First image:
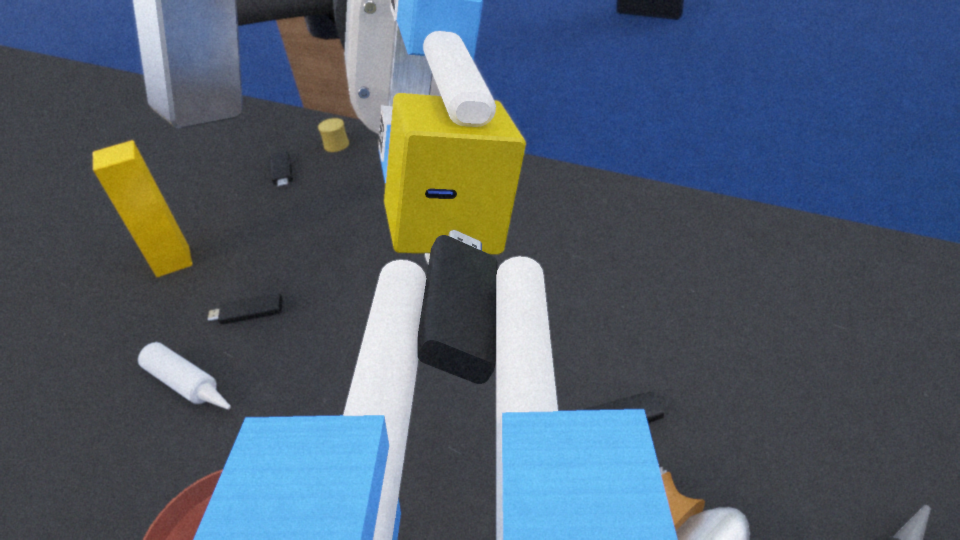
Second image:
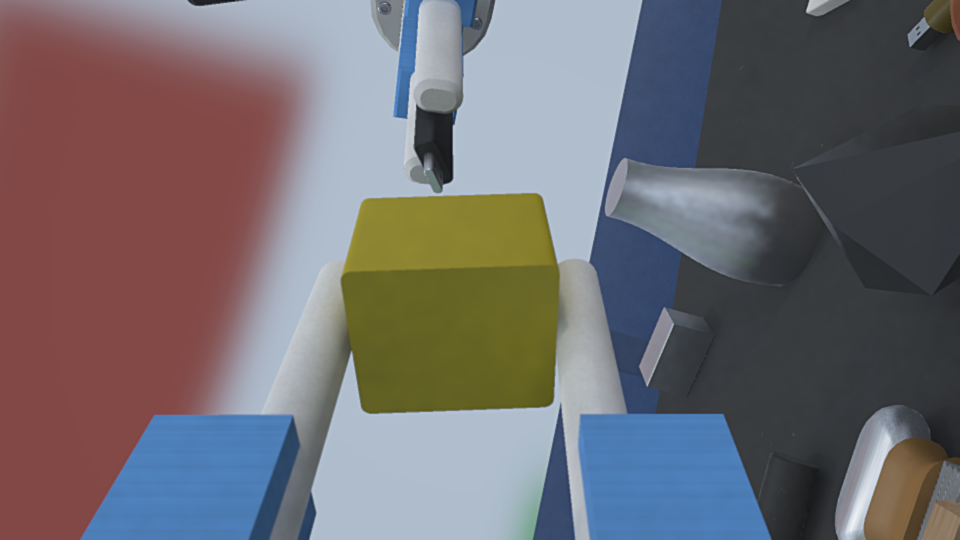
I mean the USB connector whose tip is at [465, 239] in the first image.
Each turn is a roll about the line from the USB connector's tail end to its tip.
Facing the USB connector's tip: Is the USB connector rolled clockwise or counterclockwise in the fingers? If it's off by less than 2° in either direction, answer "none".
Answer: Counterclockwise

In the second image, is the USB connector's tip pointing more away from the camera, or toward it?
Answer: Toward
